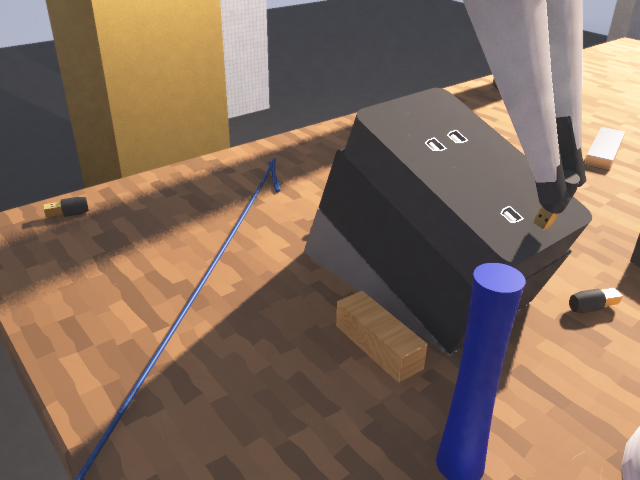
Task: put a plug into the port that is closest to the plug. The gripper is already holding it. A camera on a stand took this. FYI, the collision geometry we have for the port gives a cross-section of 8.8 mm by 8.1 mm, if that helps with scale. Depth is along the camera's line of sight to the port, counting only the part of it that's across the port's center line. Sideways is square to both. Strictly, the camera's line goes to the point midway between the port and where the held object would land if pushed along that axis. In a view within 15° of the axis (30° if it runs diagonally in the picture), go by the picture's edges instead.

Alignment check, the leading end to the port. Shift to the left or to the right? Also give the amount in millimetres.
14 mm left
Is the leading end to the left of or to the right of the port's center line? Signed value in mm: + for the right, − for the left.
+14
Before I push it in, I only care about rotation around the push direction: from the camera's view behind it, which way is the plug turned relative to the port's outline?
Counterclockwise
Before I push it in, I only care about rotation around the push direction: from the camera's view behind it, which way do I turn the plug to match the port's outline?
Clockwise
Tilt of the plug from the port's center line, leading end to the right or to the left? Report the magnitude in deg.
4° right
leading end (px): [541, 223]
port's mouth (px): [511, 215]
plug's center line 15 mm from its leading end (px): [555, 200]
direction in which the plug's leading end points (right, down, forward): [-0.19, 0.71, 0.68]
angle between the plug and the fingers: 37°
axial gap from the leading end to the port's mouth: 5 mm
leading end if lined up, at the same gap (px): [515, 208]
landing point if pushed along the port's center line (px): [537, 229]
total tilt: 4°
